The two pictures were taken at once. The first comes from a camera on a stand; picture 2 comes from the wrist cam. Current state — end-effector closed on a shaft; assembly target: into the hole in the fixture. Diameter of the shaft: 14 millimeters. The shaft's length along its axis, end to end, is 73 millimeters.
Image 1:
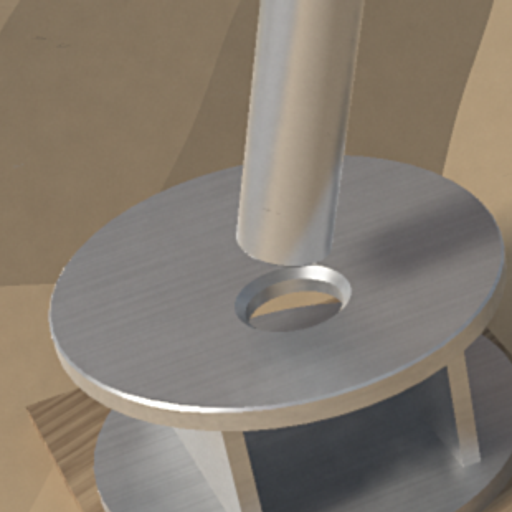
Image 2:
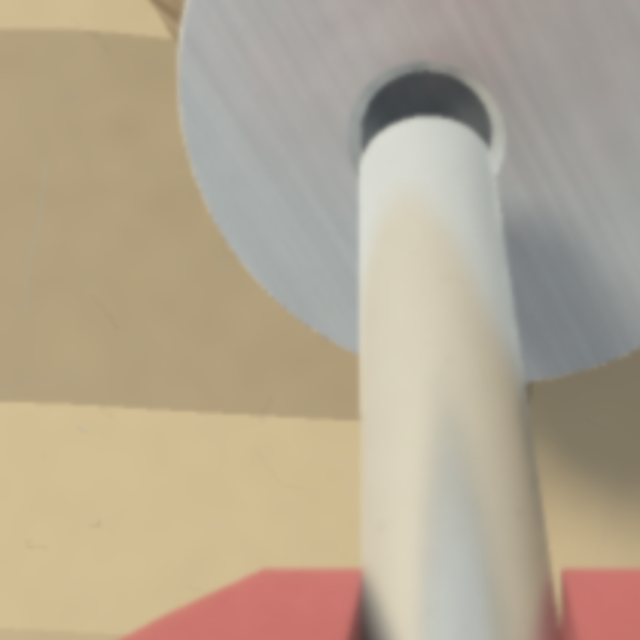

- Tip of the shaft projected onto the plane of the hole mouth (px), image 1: [294, 297]
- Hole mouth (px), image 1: [292, 298]
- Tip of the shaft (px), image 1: [283, 245]
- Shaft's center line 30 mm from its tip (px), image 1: [305, 59]
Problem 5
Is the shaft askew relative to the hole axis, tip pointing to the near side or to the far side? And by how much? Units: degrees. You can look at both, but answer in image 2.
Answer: Near side, 15°
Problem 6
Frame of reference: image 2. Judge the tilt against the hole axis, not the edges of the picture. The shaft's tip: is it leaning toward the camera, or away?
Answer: toward
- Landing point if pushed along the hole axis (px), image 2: [428, 142]
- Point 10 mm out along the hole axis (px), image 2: [423, 170]
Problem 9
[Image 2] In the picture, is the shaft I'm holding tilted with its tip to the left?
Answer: Yes
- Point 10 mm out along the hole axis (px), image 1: [280, 241]
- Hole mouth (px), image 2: [426, 139]
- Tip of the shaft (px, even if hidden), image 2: [426, 170]
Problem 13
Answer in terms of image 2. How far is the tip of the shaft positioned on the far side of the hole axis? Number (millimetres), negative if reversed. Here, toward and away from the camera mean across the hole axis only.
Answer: 0
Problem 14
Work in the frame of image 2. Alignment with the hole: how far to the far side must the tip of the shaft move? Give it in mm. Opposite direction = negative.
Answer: 0
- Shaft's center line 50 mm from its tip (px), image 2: [455, 563]
